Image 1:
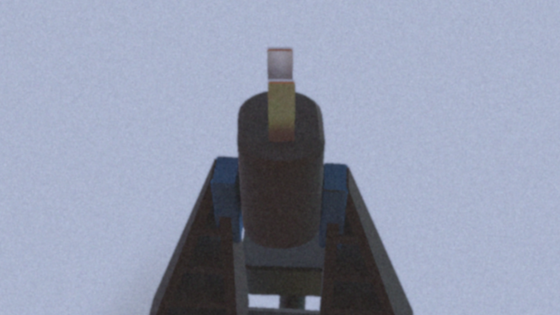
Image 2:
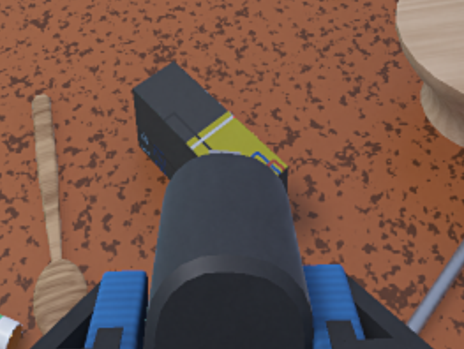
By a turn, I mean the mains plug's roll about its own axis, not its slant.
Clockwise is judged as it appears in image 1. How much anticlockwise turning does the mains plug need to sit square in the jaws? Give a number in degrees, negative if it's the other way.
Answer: -6
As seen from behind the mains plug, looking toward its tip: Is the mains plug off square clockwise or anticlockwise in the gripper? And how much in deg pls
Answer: clockwise, 6°
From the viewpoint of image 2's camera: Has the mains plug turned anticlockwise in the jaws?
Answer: no
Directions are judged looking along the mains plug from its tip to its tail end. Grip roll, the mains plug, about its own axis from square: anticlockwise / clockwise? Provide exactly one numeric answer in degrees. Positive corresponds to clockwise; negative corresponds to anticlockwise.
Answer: -6
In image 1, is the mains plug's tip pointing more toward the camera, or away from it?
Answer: toward
